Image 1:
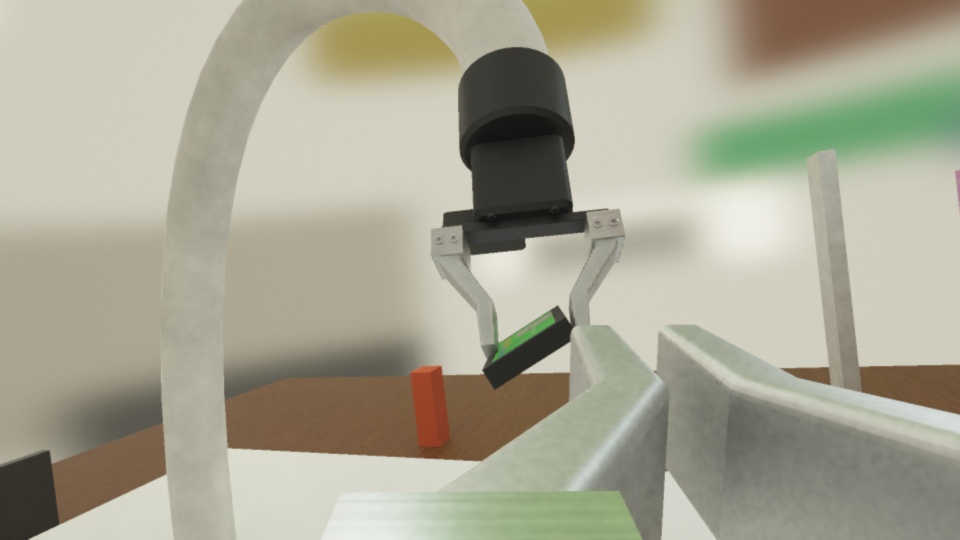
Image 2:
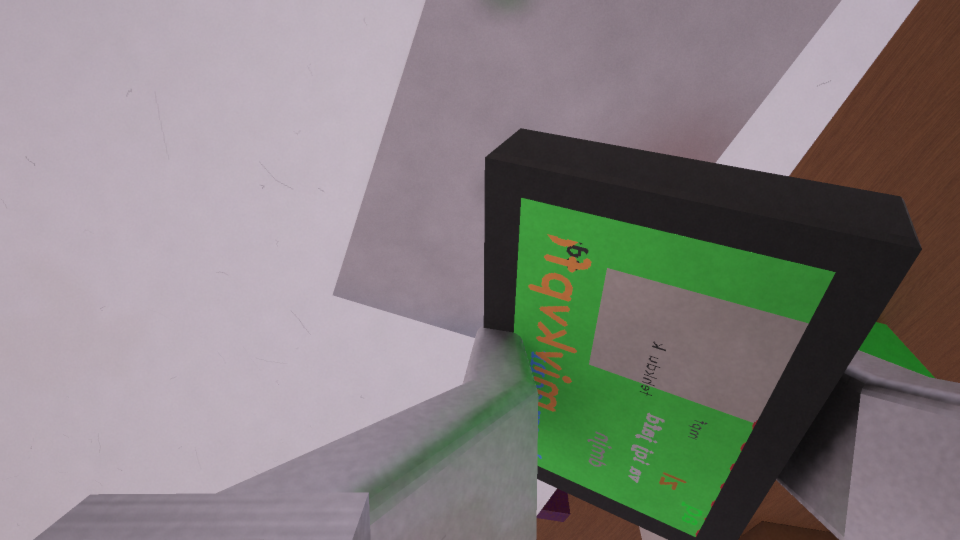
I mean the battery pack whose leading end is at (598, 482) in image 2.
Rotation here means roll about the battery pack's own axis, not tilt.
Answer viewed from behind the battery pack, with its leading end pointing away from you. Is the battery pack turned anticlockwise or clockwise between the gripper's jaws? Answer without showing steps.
Clockwise

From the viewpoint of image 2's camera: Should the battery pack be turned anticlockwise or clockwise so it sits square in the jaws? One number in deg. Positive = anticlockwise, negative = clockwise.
28

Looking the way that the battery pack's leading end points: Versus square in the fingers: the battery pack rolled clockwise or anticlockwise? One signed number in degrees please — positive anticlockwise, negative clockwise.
-28
